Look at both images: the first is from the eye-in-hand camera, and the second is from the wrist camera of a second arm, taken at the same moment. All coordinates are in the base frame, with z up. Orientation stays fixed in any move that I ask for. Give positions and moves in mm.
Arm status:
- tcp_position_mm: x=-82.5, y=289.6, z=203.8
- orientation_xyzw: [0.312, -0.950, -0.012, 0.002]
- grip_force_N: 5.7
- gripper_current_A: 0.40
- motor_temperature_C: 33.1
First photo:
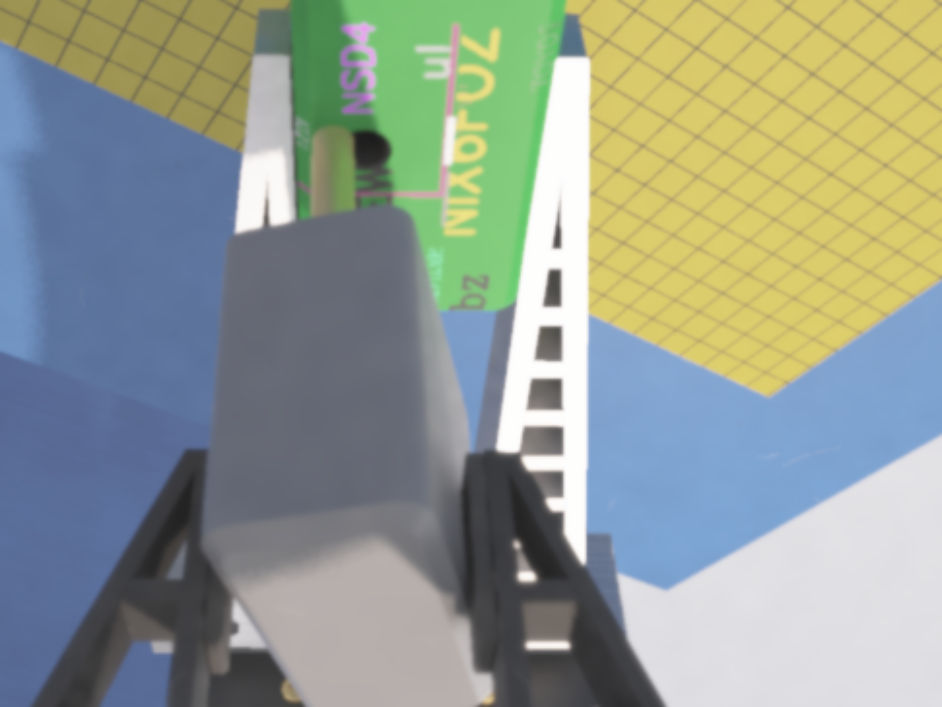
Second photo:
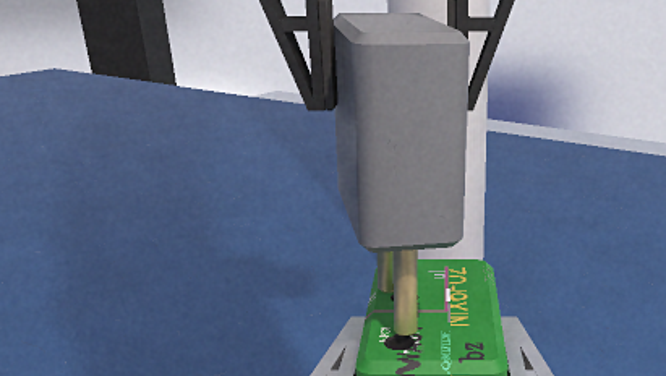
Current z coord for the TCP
203.8 mm
